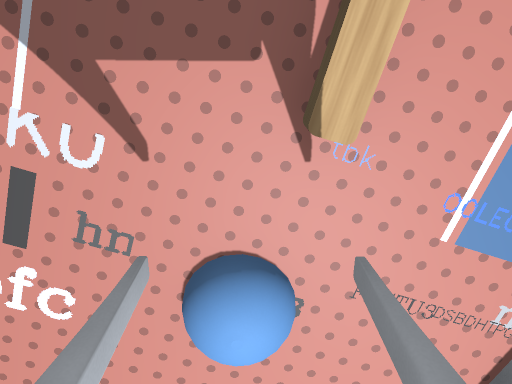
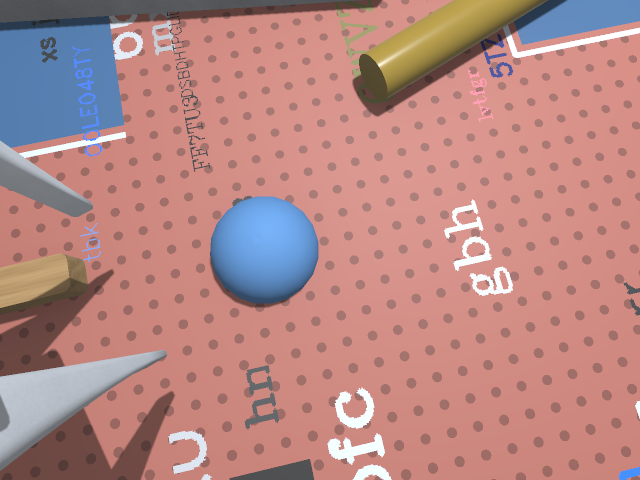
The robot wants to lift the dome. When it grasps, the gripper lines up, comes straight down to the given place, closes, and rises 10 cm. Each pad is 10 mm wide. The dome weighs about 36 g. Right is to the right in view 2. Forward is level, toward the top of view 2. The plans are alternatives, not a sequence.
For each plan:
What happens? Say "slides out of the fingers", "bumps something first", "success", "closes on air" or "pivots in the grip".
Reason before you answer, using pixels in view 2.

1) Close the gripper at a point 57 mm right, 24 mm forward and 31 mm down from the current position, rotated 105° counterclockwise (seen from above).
Open fingertips: [213, 288] and [313, 193]
Their height above the table: 28 mm
Way in: clear.
The fingers overlap it by 3 mm from their tips.
They meet a corner or a slope.
That's too steep for friction to hold.
Answer: slides out of the fingers

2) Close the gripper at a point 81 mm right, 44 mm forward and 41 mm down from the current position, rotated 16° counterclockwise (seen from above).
Open fingertips: [265, 165] and [359, 251]
Their height above the table: 18 mm
Way in: clear.
Between the pads: nothing. They close 3 mm to the side of it.
Answer: closes on air
